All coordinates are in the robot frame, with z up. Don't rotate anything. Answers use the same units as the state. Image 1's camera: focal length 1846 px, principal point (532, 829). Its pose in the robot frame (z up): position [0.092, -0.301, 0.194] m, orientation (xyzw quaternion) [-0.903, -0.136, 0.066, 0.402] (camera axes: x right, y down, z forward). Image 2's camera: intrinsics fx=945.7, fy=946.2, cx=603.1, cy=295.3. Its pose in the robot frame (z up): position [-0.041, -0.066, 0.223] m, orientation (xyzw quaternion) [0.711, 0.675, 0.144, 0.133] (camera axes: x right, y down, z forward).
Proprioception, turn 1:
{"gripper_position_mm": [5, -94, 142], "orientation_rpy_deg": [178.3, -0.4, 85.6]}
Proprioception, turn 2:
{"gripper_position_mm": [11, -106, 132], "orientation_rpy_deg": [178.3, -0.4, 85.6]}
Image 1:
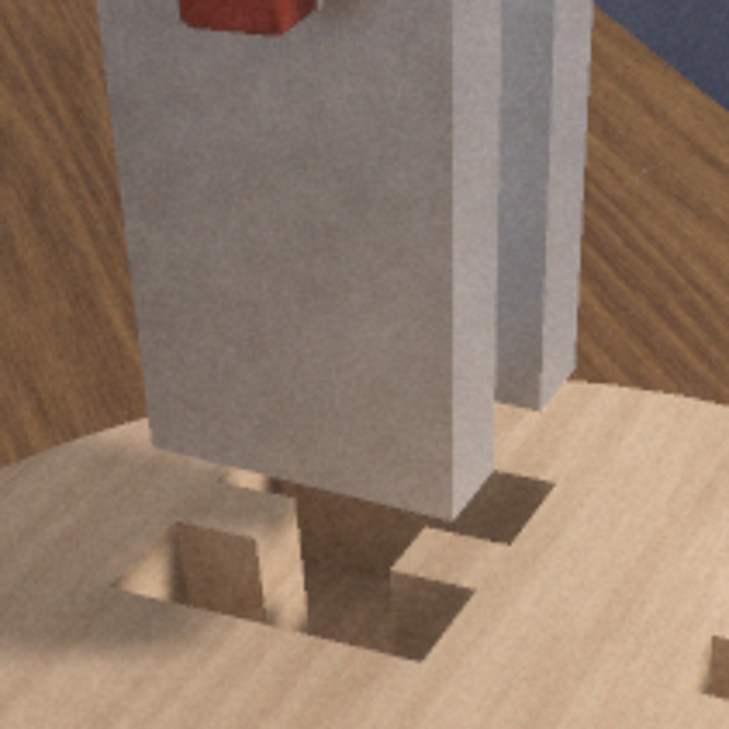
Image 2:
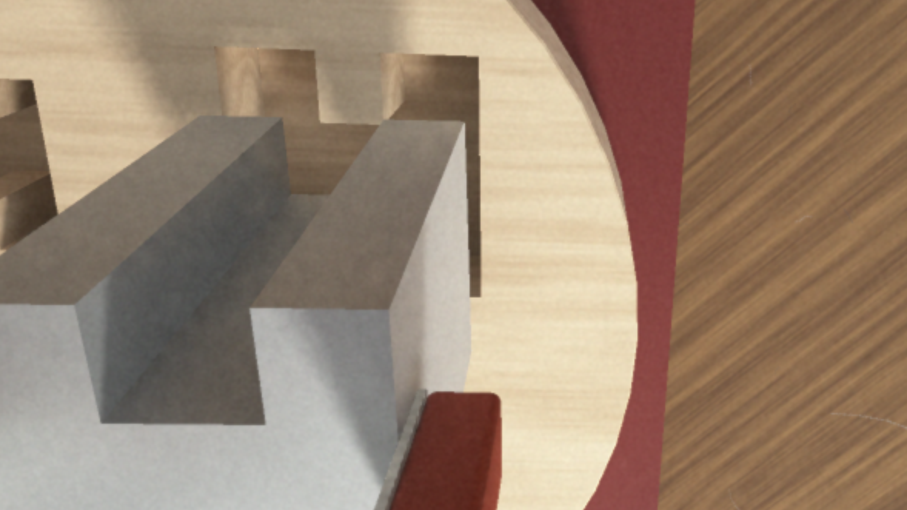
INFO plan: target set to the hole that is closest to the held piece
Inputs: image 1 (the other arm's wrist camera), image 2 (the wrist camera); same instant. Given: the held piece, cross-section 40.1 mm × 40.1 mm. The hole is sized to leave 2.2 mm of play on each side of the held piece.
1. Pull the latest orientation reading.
[178.3, -0.4, 85.6]

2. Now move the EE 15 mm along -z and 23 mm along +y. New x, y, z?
[11, -83, 117]

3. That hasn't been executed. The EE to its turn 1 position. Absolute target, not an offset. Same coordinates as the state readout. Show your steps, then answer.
Now at [11, -106, 132]
Move by [-6, 12, 10]
x: 11 - 6 = 5
y: -106 + 12 = -94
z: 132 + 10 = 142
Answer: [5, -94, 142]
